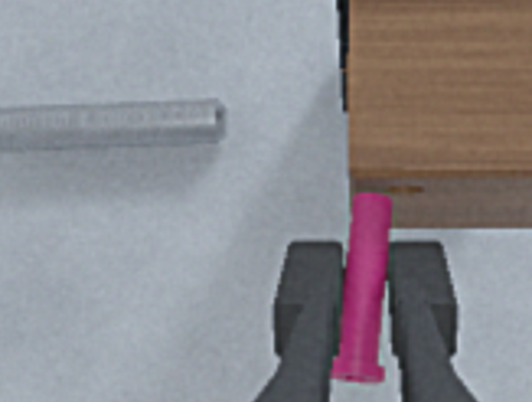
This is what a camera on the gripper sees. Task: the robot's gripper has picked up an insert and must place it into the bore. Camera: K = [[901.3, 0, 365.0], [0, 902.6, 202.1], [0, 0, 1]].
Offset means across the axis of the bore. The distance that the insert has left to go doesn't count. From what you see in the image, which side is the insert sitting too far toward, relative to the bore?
The left
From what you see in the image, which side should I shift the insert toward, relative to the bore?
The right
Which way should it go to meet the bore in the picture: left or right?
Right
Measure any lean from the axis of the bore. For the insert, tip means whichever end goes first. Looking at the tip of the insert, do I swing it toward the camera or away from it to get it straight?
Toward
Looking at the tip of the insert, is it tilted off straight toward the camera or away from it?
Away
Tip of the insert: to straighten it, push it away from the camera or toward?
Toward
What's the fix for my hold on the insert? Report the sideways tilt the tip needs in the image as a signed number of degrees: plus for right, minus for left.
-5°
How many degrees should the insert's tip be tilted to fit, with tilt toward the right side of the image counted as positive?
-5°
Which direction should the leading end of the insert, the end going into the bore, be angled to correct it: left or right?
left
